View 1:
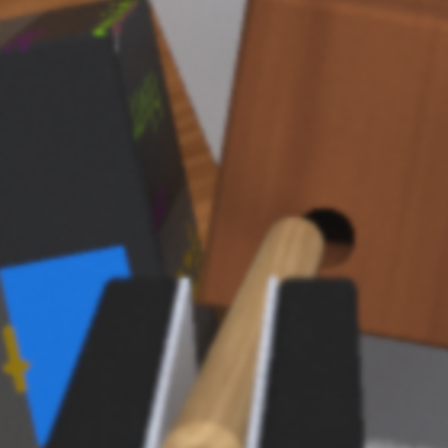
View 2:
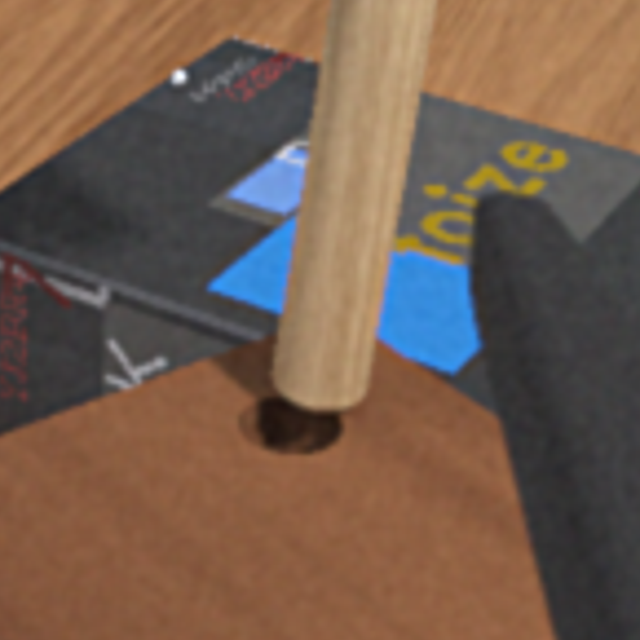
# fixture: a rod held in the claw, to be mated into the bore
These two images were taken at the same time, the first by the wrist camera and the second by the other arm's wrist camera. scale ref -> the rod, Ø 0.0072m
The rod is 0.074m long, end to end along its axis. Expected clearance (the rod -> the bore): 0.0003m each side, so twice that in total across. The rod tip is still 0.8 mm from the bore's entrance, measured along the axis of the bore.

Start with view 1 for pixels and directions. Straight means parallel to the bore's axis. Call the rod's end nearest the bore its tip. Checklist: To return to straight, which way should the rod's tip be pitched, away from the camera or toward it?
The tip should be pitched 4° toward the camera.

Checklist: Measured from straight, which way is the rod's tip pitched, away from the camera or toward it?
The tip is pitched 4° away from the camera.

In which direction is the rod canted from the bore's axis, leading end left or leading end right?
right

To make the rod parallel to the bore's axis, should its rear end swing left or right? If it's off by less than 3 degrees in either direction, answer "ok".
ok

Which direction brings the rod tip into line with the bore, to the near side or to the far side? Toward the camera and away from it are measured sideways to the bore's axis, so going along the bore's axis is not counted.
near side
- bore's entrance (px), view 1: (324, 237)
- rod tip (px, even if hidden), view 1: (295, 243)
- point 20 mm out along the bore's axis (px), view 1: (313, 295)
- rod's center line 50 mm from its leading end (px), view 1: (240, 375)
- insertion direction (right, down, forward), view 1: [0.03, -0.08, 1.00]
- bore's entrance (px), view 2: (290, 425)
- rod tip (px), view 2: (317, 394)
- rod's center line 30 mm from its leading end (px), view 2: (376, 44)
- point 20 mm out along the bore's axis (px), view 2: (305, 189)
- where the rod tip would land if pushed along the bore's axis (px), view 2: (316, 403)
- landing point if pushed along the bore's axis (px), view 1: (295, 241)
